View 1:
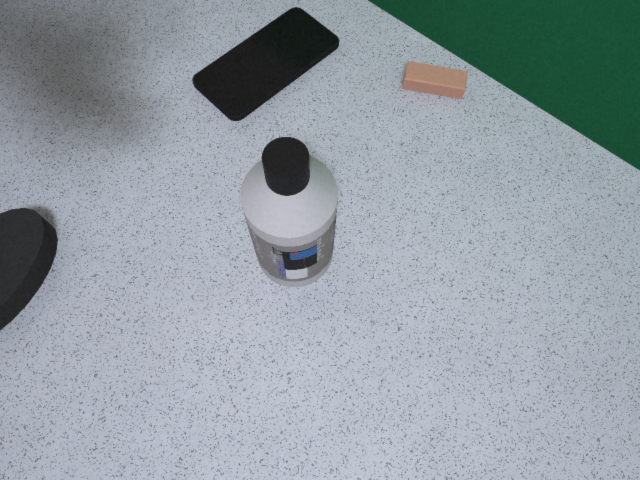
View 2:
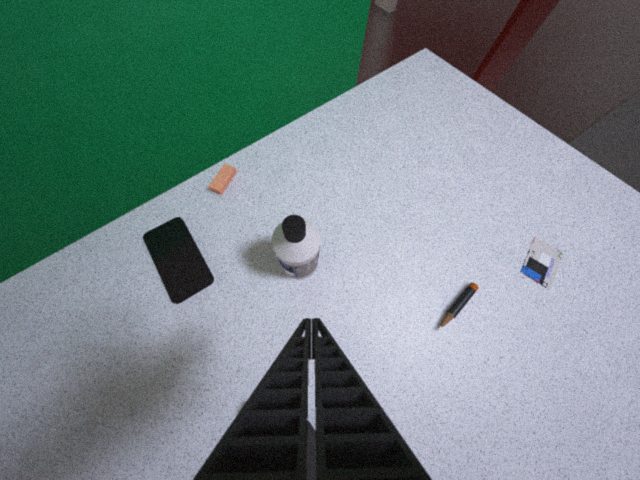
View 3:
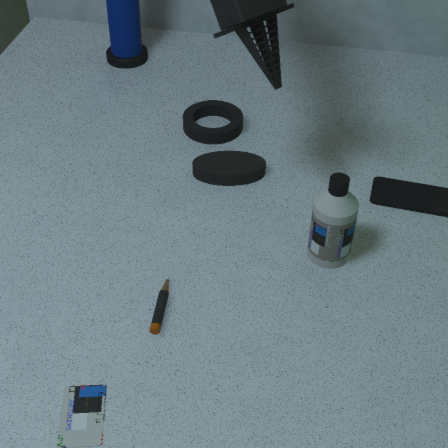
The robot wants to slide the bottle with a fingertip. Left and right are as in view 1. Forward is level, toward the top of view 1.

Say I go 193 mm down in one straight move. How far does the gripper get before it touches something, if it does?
All the way
